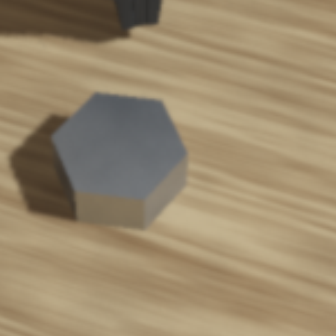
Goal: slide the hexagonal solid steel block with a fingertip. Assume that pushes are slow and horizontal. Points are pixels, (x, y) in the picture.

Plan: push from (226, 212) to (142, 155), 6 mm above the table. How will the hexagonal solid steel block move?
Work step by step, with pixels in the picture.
In the picture, it goes mostly left.
The center of mass is at (119, 160). Projected to the push's height, it's at (120, 166).
The push's line passes above the center of mass.
Pushing left, above the center of mass, turns it counterclockwise.
Answer: It slides, and turns counterclockwise by about 40° (seen from above).
